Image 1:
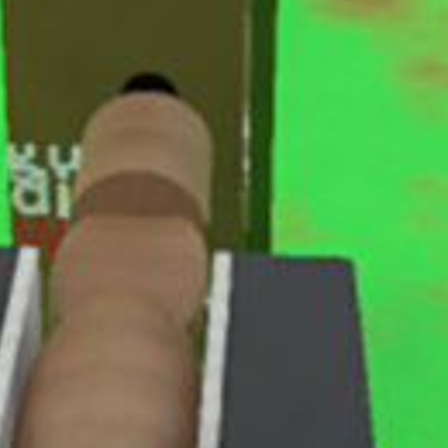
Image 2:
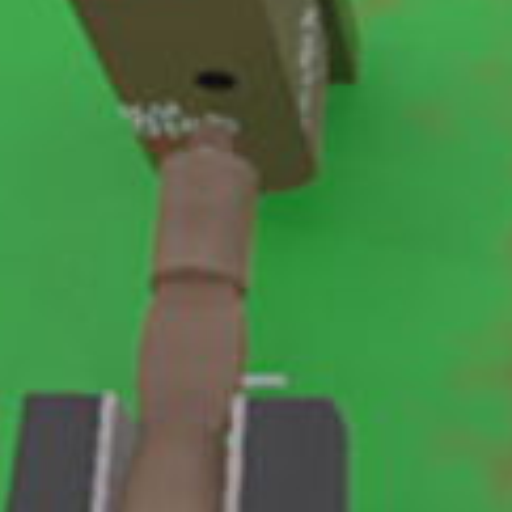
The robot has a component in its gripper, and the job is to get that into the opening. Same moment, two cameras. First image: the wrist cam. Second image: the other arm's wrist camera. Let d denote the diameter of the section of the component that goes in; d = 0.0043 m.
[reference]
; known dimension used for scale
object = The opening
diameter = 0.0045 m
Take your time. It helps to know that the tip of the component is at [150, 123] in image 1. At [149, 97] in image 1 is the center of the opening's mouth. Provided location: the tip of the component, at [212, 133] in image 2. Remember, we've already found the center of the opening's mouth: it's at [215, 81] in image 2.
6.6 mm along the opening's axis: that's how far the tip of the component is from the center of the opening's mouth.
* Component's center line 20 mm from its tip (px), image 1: [134, 250]
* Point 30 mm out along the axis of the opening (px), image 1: [120, 303]
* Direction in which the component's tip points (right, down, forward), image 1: [-0.08, -0.47, 0.88]
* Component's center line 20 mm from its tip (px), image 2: [194, 315]
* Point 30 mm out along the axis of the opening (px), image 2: [189, 357]
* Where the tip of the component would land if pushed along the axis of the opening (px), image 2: [218, 75]
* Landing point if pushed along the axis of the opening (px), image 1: [156, 84]
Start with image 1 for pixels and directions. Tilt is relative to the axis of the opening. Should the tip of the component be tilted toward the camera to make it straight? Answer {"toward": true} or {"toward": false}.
{"toward": true}
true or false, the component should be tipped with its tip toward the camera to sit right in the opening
true
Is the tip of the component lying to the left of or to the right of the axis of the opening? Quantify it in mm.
0.4 mm right
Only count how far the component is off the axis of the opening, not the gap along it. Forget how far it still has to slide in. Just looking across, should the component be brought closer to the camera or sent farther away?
farther away
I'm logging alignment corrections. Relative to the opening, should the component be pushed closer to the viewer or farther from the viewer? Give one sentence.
It should be pushed farther from the viewer.
